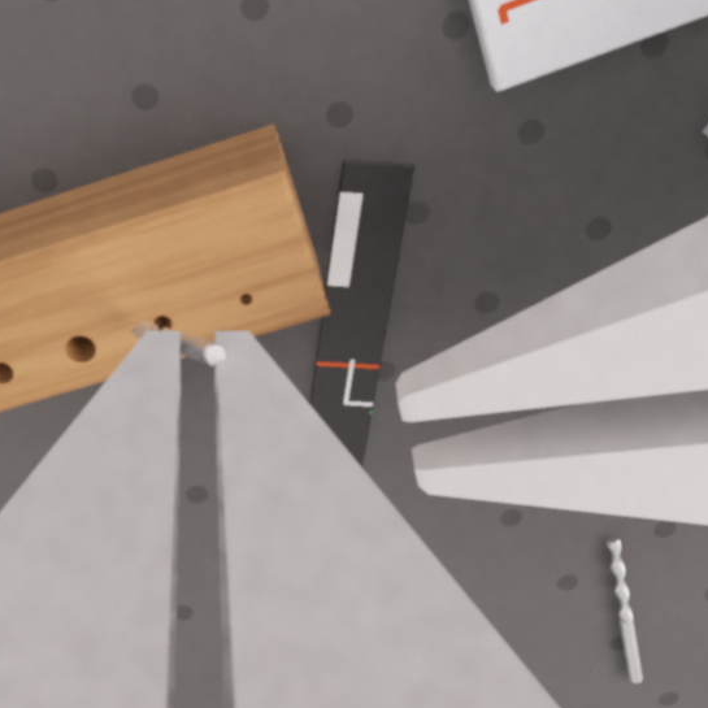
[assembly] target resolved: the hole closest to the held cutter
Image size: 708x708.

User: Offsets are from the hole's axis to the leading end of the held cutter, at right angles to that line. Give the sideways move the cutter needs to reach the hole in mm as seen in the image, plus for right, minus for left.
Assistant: +4.8 mm
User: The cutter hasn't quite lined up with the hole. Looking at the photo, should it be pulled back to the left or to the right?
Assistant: It should be pulled back to the right.
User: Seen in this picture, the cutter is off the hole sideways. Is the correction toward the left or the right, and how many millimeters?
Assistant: Toward the right, 4.8 mm
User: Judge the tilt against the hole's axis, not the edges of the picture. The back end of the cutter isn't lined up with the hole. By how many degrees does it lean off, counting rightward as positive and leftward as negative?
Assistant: +13°
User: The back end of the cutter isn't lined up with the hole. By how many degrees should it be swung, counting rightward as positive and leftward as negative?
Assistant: -13°
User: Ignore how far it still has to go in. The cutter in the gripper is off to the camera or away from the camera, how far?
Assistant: To the camera, 0.8 mm.
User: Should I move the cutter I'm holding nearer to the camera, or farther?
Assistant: I should move it farther.
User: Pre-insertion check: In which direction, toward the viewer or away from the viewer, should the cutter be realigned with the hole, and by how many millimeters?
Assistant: Away from the viewer, 0.8 mm
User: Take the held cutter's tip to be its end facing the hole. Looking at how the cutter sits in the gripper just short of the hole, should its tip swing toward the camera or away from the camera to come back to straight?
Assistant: Its tip should swing 26° toward the camera.
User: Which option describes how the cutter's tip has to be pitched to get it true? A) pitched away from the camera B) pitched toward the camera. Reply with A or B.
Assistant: B
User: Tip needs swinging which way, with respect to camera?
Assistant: Toward the camera.
